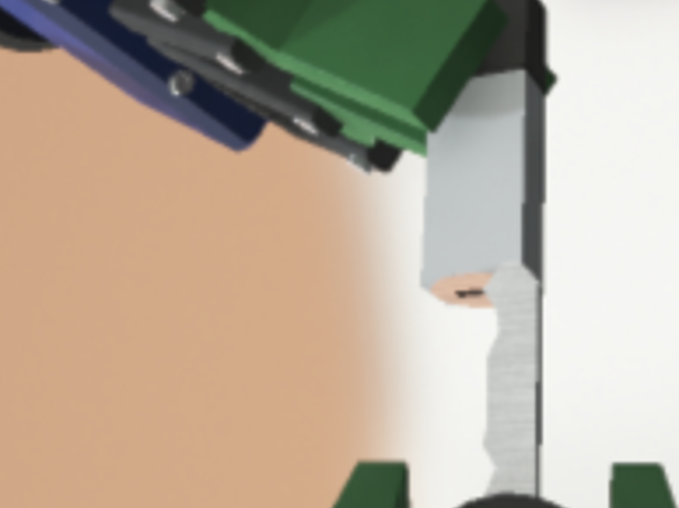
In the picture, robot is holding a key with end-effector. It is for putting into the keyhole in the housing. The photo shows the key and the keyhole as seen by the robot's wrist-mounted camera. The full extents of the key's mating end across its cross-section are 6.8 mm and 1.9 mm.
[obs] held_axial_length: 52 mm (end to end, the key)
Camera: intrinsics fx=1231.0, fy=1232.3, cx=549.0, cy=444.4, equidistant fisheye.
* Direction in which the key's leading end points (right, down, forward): [0.01, -0.98, 0.21]
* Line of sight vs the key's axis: 69°

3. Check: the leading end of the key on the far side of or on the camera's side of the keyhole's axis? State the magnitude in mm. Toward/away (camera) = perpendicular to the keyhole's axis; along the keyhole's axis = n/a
Camera's side, 10.1 mm

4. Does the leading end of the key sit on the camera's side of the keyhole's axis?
Yes
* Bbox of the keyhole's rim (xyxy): [452, 285, 512, 297]
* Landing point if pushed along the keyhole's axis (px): (513, 263)
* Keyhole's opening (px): (482, 291)
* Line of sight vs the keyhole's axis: 71°
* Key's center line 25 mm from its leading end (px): (509, 476)

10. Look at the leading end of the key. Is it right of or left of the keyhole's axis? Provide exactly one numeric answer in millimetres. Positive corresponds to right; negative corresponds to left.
3.6

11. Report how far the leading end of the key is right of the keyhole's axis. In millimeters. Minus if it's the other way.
3.6

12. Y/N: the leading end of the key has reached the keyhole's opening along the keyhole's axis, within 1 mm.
Yes
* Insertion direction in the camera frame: [0.01, -0.98, 0.21]
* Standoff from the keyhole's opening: 0.2 mm

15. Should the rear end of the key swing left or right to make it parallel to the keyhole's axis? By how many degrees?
0°
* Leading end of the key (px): (513, 264)
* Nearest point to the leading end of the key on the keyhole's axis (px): (482, 292)

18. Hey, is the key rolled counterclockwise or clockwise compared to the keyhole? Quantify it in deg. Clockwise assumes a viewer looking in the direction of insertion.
Hard to tell from this view: somewhere between 15° clockwise and 14° counterclockwise. A closer look or another angle would help.
